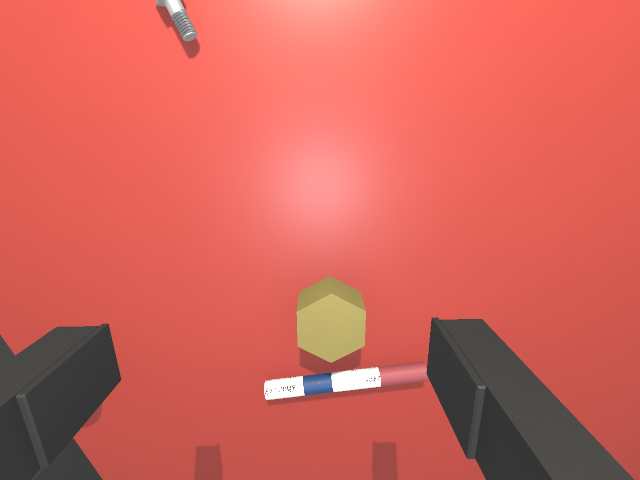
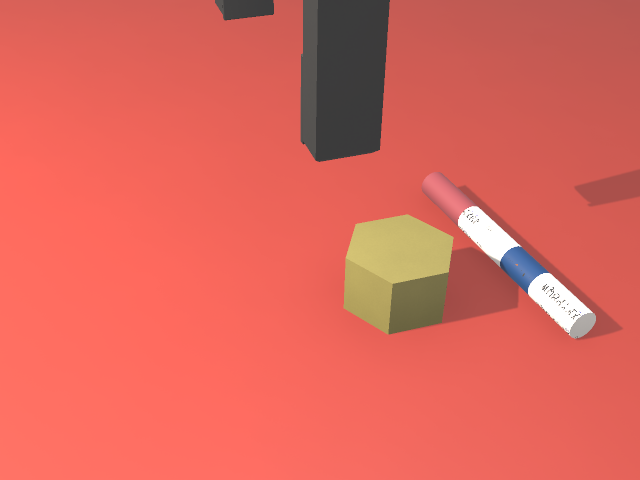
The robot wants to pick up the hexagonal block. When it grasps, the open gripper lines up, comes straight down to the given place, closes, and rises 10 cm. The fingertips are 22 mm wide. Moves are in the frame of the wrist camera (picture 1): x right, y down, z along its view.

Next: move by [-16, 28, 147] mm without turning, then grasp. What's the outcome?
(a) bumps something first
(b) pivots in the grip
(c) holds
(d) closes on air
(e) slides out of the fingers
a

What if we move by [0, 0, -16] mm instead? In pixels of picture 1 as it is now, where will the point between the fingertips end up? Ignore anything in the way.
[264, 367]

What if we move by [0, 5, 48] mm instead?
[287, 325]

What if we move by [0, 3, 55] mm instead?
[288, 317]

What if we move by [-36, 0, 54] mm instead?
[215, 312]

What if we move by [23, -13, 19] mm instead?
[337, 297]

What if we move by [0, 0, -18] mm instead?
[262, 371]
